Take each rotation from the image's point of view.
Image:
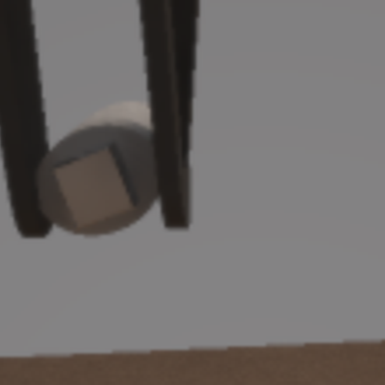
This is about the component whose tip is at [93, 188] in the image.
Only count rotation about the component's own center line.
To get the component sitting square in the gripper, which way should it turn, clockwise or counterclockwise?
Clockwise
